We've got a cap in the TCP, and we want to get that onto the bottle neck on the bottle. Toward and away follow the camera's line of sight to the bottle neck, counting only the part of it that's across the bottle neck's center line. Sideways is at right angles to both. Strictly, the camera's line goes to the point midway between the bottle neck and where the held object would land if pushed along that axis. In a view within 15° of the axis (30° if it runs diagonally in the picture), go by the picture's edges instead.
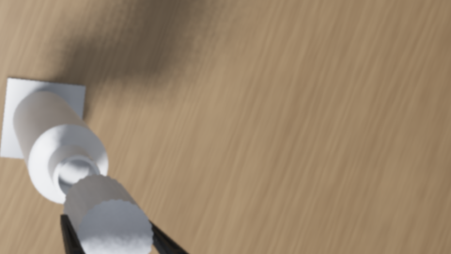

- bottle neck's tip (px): (77, 179)
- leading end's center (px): (96, 207)
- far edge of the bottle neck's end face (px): (89, 198)
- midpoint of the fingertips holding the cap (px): (102, 219)
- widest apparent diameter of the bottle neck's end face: 47 px
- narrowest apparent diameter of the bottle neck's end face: 45 px
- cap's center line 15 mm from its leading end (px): (107, 225)
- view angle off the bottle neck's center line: 31 degrees
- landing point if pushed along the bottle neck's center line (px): (73, 168)
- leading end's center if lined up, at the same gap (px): (102, 220)
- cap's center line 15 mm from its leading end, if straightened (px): (107, 225)
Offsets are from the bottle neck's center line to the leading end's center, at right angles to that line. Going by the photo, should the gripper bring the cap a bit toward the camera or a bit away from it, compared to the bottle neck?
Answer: A bit away from the camera, 7.5 mm.
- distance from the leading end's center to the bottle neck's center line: 7.6 mm
